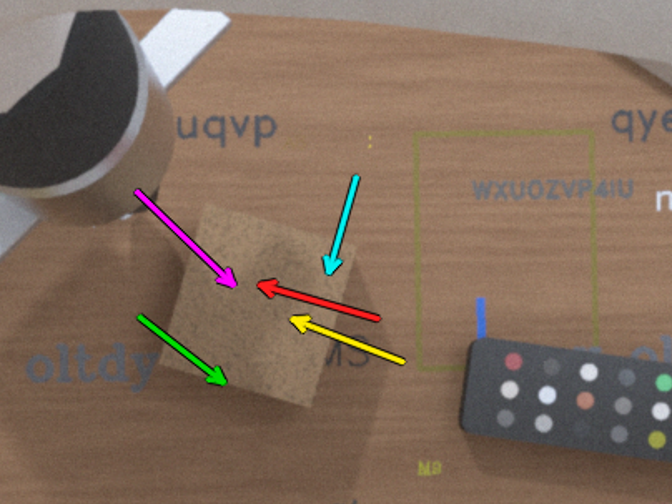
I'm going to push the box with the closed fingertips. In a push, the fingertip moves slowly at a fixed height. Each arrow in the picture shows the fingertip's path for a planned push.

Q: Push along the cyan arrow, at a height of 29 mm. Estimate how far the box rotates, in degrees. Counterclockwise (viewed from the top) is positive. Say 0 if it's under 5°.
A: -18
